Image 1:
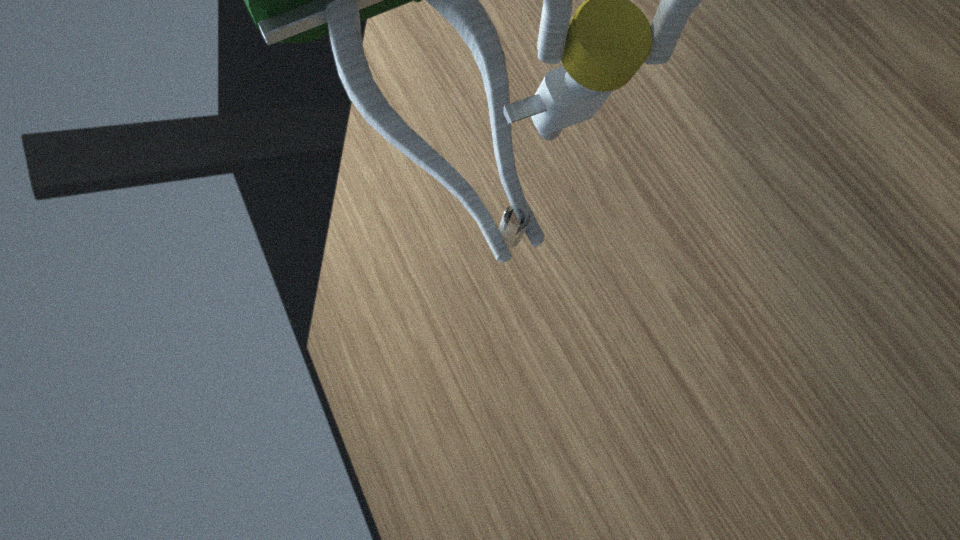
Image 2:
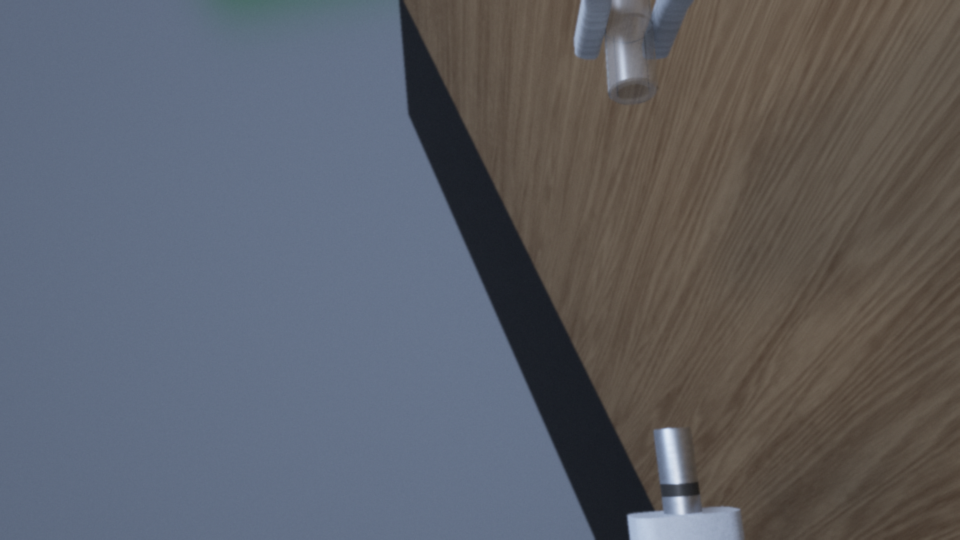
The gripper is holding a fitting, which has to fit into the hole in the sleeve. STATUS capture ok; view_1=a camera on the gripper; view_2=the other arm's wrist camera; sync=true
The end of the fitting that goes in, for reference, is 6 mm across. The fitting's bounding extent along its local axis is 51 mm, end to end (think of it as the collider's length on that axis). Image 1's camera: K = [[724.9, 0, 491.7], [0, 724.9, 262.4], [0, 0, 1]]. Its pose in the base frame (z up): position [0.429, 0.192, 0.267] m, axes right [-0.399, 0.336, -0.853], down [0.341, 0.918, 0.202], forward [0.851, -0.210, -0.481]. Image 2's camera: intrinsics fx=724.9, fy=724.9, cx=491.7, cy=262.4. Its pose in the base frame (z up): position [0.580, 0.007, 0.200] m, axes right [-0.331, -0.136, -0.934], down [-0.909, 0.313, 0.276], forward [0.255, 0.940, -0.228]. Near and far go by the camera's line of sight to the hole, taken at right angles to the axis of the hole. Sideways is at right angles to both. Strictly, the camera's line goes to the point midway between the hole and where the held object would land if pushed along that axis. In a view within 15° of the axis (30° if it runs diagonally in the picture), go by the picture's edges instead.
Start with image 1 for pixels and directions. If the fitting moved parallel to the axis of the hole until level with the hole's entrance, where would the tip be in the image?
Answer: [517, 208]
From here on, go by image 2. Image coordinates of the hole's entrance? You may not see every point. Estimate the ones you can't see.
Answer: [633, 92]
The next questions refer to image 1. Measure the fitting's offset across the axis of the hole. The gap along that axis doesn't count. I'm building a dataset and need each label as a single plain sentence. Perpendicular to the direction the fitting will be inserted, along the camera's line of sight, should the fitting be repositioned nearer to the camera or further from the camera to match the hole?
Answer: It should be repositioned nearer to the camera.
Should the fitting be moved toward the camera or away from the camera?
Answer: toward the camera
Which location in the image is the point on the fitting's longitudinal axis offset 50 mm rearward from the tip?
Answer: [613, 32]
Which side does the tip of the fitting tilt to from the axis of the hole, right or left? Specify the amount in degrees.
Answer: Left, 6 degrees
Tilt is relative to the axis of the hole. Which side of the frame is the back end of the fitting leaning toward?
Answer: Right
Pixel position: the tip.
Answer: [548, 130]
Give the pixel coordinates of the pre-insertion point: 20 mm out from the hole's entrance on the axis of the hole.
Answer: [524, 197]
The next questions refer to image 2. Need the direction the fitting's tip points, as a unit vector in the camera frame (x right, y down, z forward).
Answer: [-0.07, -0.97, 0.25]
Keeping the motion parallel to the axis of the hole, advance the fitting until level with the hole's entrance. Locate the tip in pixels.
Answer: [643, 85]
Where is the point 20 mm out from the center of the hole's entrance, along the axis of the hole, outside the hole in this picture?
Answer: [640, 186]
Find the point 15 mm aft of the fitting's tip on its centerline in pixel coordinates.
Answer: [684, 525]
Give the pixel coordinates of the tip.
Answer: [671, 428]
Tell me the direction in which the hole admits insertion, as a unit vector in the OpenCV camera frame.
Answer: [-0.01, -0.95, 0.32]
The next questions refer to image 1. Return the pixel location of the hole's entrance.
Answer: [516, 216]
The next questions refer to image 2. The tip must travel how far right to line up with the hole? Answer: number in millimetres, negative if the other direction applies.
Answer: -2
